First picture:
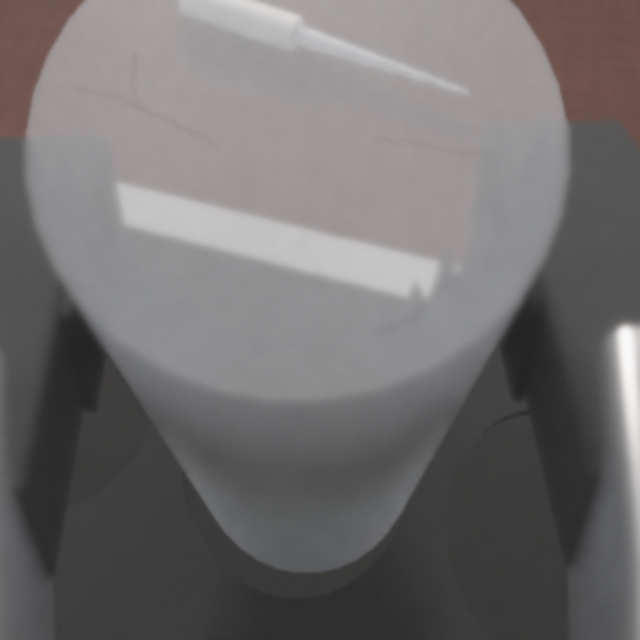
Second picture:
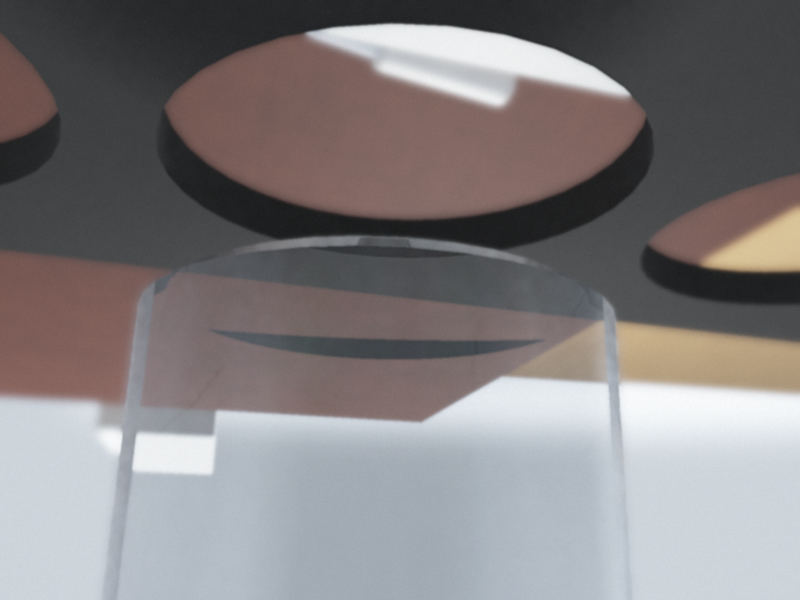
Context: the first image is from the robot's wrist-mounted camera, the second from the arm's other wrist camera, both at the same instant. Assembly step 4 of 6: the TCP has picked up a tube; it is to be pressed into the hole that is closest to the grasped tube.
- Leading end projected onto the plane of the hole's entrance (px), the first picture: (305, 454)
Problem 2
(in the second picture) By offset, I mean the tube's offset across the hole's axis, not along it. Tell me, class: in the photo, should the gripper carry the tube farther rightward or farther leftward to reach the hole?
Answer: It should carry it farther rightward.
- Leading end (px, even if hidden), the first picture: (305, 441)
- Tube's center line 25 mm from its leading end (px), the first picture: (303, 395)
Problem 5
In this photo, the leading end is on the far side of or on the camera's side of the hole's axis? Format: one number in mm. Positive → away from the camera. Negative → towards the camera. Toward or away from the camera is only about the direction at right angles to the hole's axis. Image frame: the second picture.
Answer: 0.5
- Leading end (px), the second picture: (377, 312)
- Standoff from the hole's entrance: 8.9 mm
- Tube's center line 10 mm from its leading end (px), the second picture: (372, 483)
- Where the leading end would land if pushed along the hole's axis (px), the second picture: (382, 177)
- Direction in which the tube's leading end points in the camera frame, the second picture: [0.02, -0.95, 0.30]
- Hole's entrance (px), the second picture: (403, 174)
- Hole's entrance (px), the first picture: (295, 459)
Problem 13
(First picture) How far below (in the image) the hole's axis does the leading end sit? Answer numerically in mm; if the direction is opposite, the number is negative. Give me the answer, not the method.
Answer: -0.5
